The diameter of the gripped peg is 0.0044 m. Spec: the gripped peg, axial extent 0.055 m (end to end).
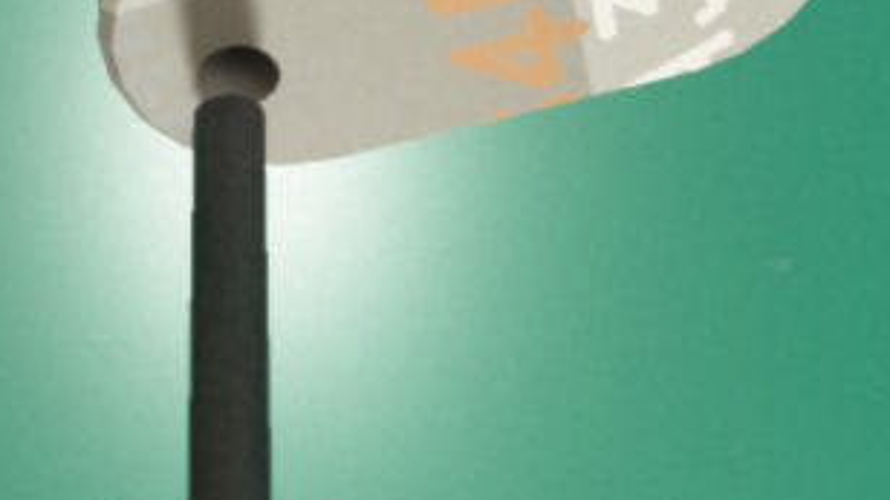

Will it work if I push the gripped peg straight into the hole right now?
Not yet. Tilt the gripped peg's rear end 9° towards the camera, pivoting on its tip. Shift the gripped peg 0.7 mm right and 1.8 mm towards the camera. Then push it straight in.

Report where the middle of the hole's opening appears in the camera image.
(238, 76)

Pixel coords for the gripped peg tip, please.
(229, 116)

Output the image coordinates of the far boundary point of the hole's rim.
(239, 106)

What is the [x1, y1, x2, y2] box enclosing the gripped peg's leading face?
[193, 94, 265, 137]

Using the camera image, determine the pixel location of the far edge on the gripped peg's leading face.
(230, 137)

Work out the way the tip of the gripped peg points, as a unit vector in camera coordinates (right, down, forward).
[-0.01, -0.83, 0.55]

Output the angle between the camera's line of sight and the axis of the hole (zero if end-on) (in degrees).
43°

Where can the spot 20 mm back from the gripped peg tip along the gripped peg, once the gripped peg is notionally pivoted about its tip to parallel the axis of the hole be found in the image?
(240, 386)

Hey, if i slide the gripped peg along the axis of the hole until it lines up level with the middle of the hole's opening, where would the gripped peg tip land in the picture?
(228, 98)
